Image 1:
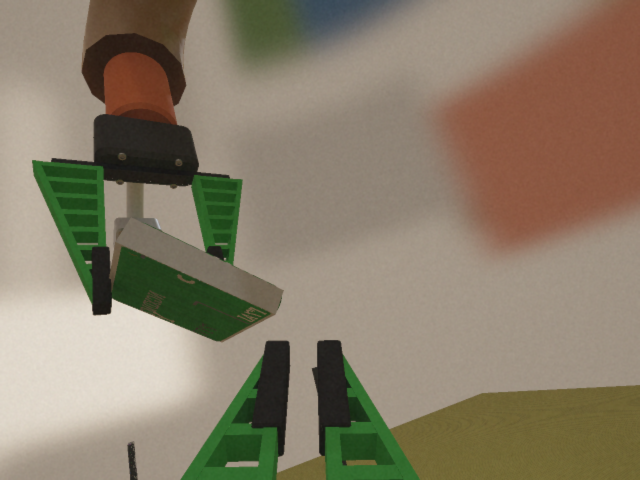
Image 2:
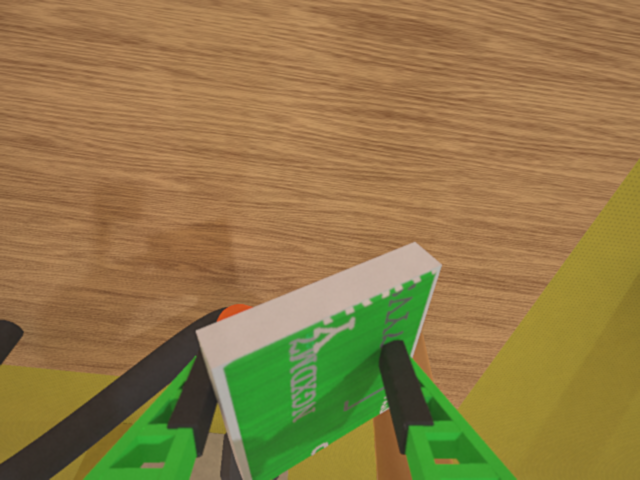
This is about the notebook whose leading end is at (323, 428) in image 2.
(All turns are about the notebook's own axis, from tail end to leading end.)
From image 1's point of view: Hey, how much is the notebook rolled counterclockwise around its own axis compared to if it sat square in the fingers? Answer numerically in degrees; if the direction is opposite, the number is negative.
-29
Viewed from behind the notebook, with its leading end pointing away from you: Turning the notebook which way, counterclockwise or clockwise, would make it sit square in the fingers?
clockwise
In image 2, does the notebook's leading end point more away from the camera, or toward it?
away
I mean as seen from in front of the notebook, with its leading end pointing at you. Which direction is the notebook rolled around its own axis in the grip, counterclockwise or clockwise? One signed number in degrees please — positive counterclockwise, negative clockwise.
-29
